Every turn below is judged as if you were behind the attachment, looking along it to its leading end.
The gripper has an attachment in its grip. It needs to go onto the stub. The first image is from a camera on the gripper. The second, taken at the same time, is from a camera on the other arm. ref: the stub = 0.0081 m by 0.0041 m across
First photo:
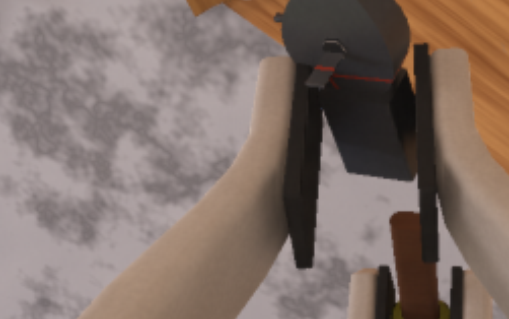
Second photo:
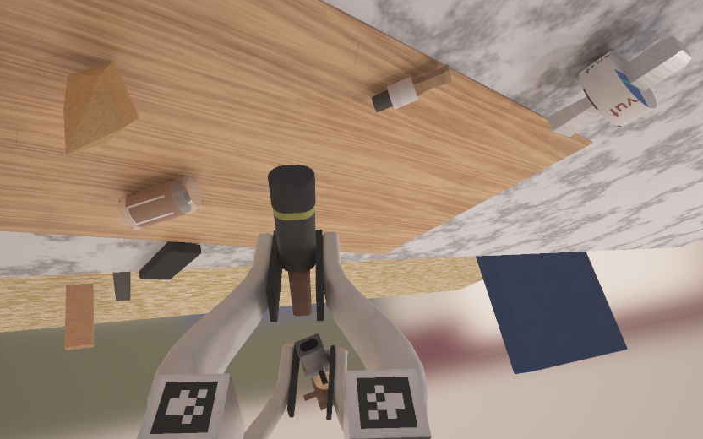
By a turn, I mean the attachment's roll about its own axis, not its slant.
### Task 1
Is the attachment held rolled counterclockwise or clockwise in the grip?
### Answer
Clockwise

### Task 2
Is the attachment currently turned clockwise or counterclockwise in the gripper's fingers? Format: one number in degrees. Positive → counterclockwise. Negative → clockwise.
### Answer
-23
